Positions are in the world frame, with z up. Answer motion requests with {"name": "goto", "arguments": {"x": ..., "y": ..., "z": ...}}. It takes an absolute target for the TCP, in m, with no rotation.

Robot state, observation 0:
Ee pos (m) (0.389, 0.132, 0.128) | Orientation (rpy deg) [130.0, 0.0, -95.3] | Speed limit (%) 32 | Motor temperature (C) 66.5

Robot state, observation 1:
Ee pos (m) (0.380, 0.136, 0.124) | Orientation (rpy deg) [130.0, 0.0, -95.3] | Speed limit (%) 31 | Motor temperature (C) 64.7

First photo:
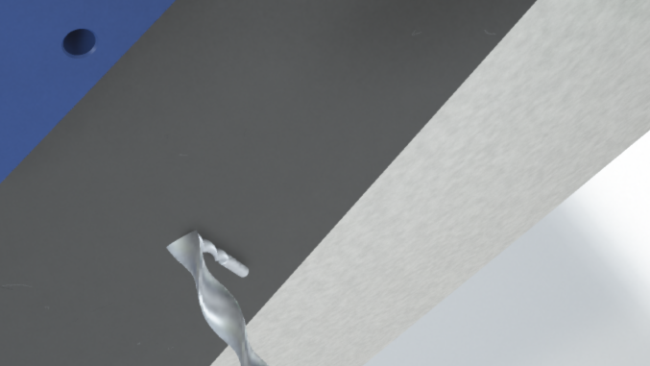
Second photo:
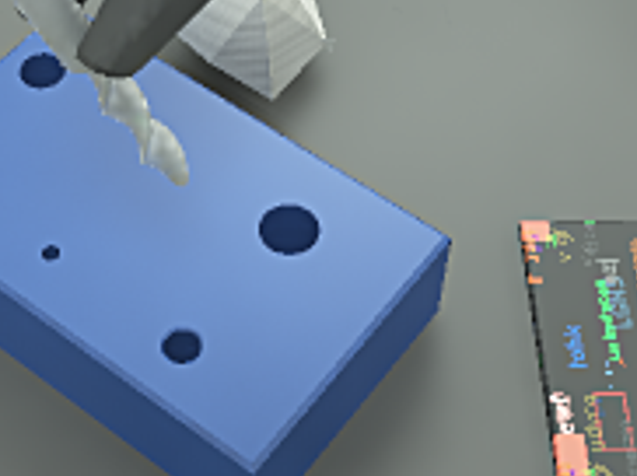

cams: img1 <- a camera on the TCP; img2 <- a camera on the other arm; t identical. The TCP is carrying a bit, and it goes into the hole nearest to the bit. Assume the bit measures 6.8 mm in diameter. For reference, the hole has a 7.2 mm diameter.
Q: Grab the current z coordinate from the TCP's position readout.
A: 0.124
